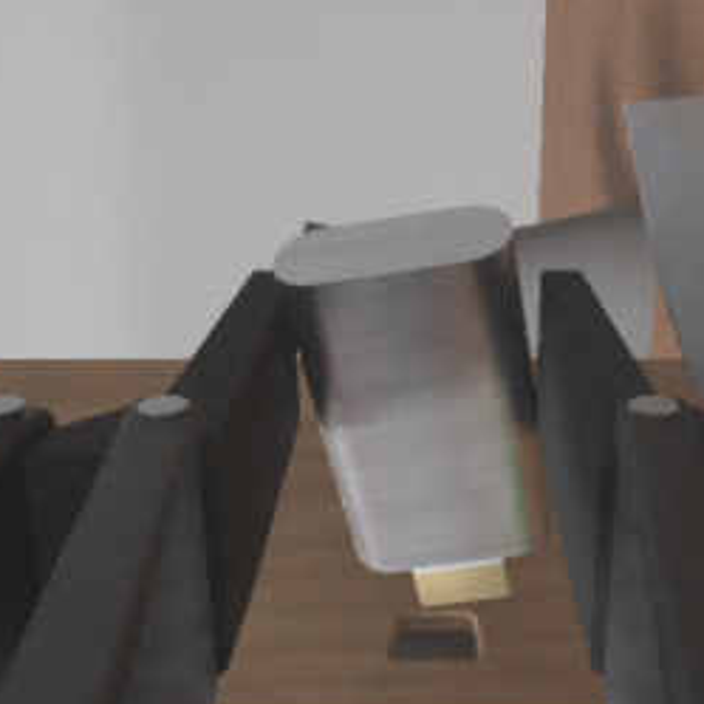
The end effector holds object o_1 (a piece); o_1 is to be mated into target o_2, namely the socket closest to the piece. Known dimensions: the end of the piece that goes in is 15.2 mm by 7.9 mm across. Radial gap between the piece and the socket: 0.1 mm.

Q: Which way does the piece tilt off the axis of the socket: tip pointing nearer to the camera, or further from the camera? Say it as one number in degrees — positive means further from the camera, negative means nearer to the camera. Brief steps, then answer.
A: If it were straight, the piece would be seen about 26° from end-on
It's seen about 42° from end-on
Its tail end leans 42 - 26 = 16° further from the camera, so its tip points nearer to the camera
Answer: -16
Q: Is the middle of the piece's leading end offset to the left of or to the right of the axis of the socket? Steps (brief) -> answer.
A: Tip at (466, 583), socket at (435, 636)
Gap along the axis ≈ 11.9 mm
Pushed straight in, it lands at (464, 614)
Its miss has a component of 28.5 px to the right
Scale that way ≈ 5.77 px/mm
Offset = 28.5 / 5.77 = 4.9 mm
Answer: Right
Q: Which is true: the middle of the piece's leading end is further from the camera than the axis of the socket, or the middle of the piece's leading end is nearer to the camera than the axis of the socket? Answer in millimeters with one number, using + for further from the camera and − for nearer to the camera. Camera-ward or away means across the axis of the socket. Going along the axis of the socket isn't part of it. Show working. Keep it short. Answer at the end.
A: Tip at (466, 583), socket at (435, 636)
Gap along the axis ≈ 11.9 mm
Pushed straight in, it lands at (464, 614)
Its miss has a component of 23.2 px further from the camera
Scale that way ≈ 5.43 px/mm
Offset = 23.2 / 5.43 = 4.3 mm
Answer: 4.3
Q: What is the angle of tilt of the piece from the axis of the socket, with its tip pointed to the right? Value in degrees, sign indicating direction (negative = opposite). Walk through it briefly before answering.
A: Tip at (466, 583)
50 mm back along its center line: (413, 344)
If it were straight, that would be at (475, 412)
The difference has a component of 64.4 px to the left
At about 7.41 px/mm, that's 64.4 / 7.41 = 8.7 mm
Its tail end leans asin(8.7 / 50) = 10° that way, so its tip points to the right
Answer: 10
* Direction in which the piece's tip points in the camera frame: [0.16, 0.79, 0.59]
